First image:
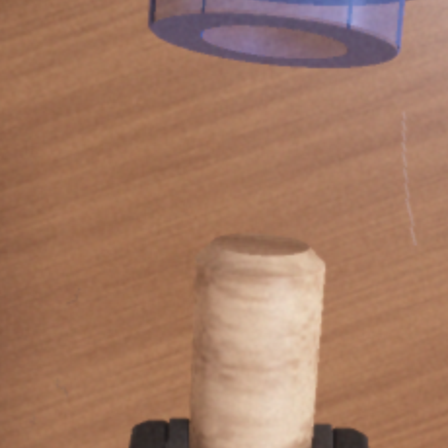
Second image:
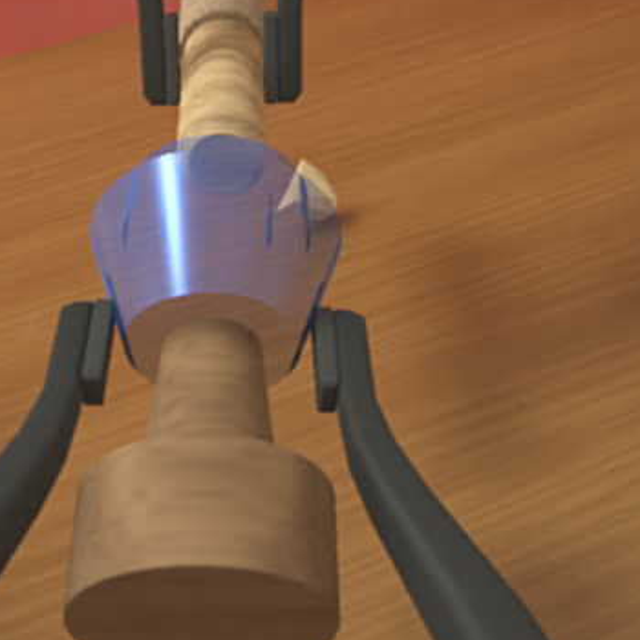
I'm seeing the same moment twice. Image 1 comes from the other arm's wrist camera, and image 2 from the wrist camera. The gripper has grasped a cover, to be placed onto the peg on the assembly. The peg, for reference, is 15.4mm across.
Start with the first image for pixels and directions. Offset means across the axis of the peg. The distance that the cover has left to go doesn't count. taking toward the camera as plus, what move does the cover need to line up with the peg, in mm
-7 mm
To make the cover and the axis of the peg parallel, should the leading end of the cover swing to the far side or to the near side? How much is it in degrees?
15° to the far side
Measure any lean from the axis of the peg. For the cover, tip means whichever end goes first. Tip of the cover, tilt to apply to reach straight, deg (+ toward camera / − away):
-15°
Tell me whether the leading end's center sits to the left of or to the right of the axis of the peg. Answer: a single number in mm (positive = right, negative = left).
0
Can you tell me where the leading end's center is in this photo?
(274, 43)
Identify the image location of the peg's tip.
(261, 244)
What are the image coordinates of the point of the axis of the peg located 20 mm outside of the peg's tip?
(270, 67)
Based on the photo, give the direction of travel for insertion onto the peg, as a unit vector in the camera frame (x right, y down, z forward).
[-0.07, 0.93, 0.37]
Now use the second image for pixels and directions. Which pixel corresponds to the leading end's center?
(218, 200)
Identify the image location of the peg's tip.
(222, 163)
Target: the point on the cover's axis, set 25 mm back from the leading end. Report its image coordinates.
(213, 336)
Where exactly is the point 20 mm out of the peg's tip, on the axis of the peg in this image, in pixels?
(221, 228)
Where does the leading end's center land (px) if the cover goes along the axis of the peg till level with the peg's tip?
(219, 126)
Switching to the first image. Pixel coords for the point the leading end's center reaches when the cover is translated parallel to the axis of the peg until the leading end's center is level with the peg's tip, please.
(262, 258)
